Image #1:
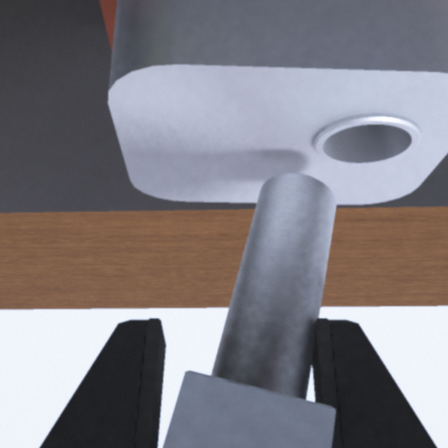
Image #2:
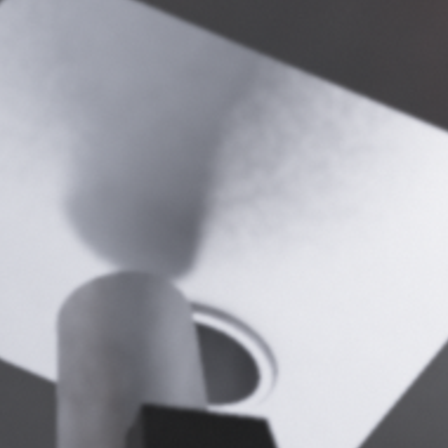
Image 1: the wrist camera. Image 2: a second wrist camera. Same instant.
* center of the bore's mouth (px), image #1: (366, 144)
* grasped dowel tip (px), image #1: (299, 192)
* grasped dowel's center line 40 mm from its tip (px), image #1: (253, 408)
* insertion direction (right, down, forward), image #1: [0.00, -0.92, 0.38]
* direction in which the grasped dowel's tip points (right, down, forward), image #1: [0.22, -0.73, 0.65]
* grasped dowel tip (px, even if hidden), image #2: (123, 311)
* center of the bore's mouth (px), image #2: (195, 363)
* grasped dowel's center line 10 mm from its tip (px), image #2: (130, 383)
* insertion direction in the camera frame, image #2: [0.29, -0.69, 0.66]
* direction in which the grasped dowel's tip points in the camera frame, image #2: [-0.08, -0.61, 0.78]
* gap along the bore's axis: 5.0 mm
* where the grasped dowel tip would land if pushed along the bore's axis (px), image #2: (139, 275)
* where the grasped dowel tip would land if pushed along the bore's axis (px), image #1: (298, 166)
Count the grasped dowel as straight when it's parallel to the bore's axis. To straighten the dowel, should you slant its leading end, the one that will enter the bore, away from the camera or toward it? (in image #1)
toward
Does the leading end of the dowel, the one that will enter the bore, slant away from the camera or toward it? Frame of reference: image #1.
away
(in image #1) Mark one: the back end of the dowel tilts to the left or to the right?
left
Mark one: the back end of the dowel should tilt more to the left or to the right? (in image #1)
right
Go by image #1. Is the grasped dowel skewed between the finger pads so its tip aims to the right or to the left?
right
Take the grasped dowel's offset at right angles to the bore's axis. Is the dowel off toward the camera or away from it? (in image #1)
away
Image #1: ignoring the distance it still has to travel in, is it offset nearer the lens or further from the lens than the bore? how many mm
further from the lens, 7.0 mm
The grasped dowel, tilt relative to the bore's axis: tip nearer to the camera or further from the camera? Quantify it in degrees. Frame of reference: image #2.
further, 13 degrees
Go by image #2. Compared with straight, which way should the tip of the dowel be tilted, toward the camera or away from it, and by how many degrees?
Toward the camera, 13°
